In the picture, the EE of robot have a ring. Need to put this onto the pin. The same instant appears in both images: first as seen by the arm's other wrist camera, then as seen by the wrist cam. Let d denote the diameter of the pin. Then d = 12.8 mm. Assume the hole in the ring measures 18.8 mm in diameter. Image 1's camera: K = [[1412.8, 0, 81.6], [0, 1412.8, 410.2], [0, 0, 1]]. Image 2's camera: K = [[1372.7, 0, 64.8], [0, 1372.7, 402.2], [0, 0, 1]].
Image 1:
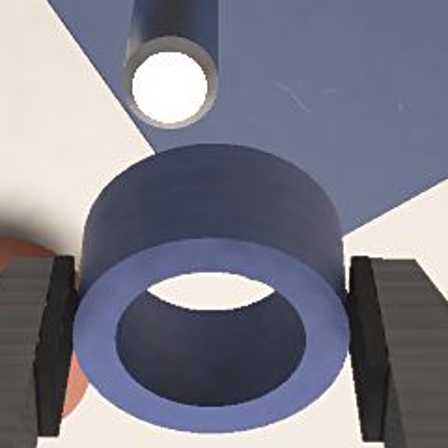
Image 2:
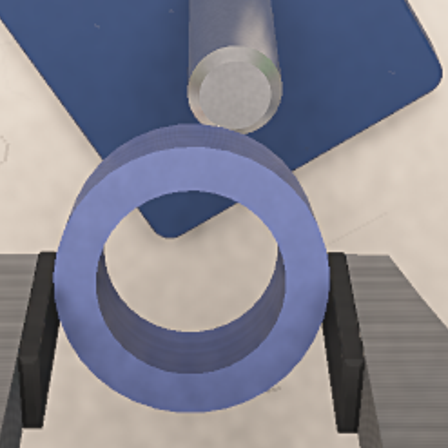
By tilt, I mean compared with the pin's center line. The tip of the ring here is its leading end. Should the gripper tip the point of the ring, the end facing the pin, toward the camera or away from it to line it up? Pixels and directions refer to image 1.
Away from it

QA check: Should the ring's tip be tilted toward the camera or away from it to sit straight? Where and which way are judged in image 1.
The tip should be tilted 13.8° away from the camera.

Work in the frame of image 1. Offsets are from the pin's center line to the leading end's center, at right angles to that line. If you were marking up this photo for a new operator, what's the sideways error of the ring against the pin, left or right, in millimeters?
Right, 5.8 mm
